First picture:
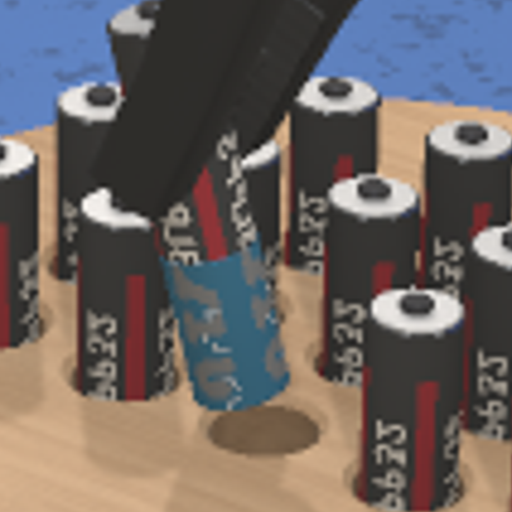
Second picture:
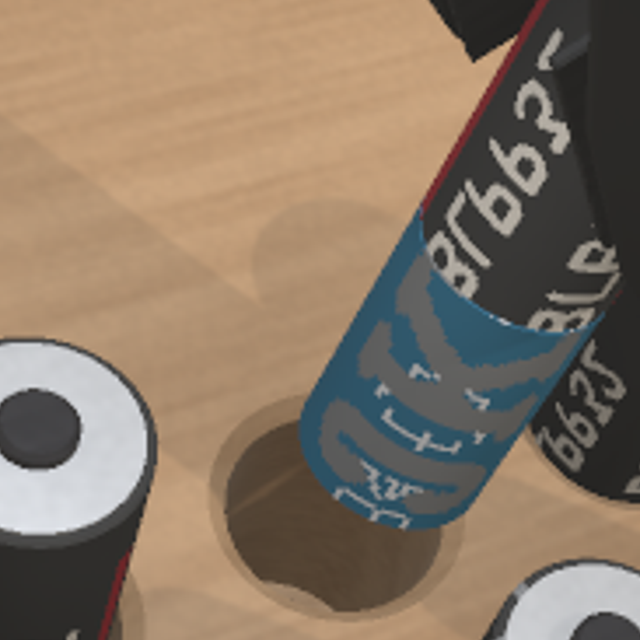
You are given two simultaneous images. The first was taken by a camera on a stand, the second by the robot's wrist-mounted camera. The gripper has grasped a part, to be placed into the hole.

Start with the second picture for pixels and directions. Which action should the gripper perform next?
Swing the part's back end 5° to the left and 12° nearer to the camera, pivoting on its leading end. Shift the part 1.3 mm to the left and 2.3 mm nearer to the camera. Then push it straight in.
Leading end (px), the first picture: (242, 391)
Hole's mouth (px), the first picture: (264, 423)
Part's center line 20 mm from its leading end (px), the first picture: (203, 224)
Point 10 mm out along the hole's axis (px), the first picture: (266, 342)
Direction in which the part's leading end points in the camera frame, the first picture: [0.14, 0.91, 0.39]
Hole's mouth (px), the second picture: (339, 504)
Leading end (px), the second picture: (389, 454)
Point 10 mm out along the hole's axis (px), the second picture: (376, 419)
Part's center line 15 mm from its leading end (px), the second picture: (498, 282)
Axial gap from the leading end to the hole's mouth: 3.4 mm
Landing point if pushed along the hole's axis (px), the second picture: (376, 481)
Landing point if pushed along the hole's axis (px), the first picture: (241, 418)

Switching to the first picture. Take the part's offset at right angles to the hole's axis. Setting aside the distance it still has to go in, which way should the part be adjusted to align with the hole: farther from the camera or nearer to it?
Nearer

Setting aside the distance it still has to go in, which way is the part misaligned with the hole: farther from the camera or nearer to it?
Farther
